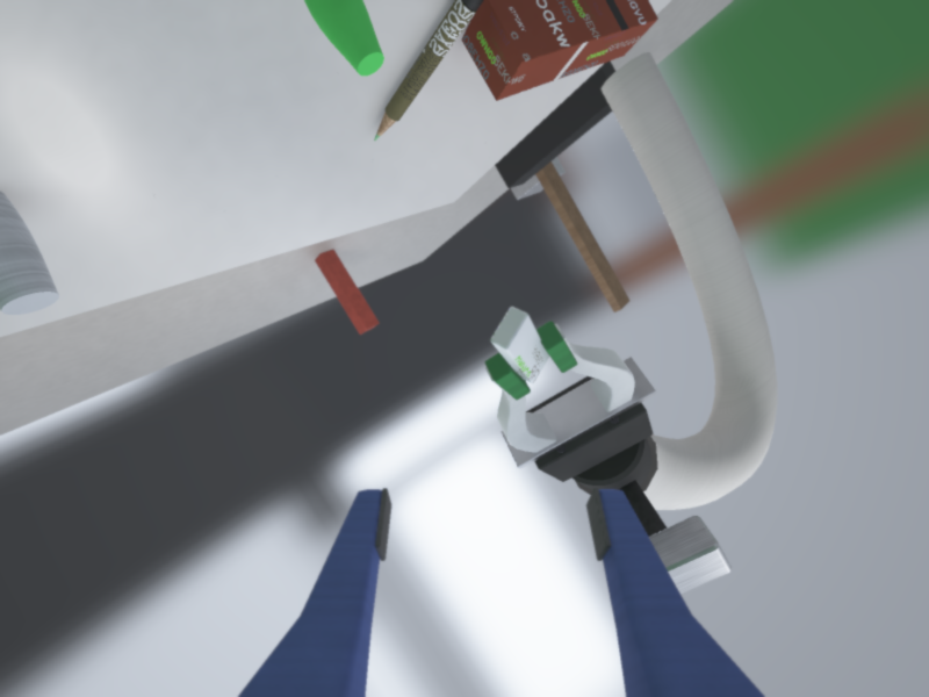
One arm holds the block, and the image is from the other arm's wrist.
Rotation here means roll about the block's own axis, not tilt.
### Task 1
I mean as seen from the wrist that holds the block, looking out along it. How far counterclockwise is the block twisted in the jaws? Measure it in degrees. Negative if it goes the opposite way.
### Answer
-31
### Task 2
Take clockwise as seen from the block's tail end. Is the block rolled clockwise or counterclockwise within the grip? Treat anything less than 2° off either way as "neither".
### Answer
Clockwise
